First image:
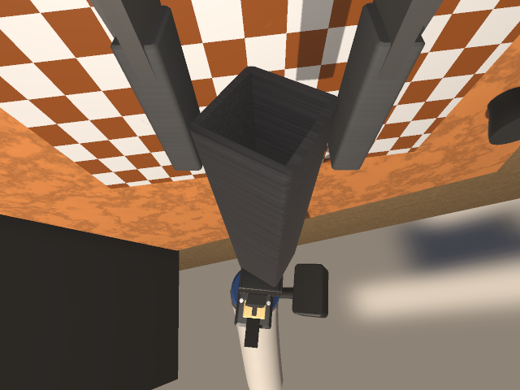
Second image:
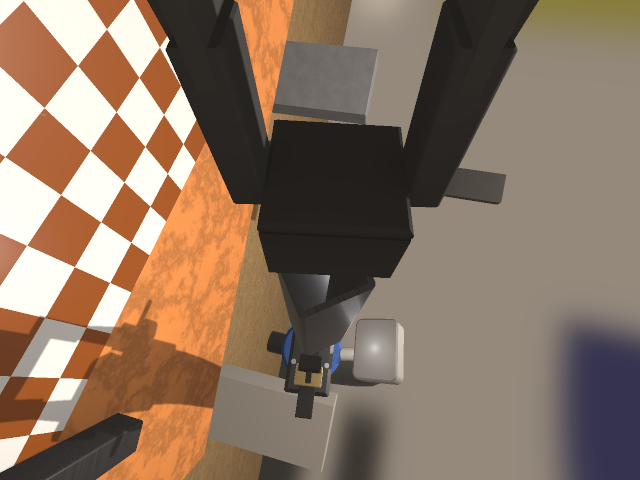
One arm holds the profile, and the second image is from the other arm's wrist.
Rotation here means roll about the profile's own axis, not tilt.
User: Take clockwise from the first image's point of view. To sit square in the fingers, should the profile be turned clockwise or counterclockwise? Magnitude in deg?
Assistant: Counterclockwise, 30.6°
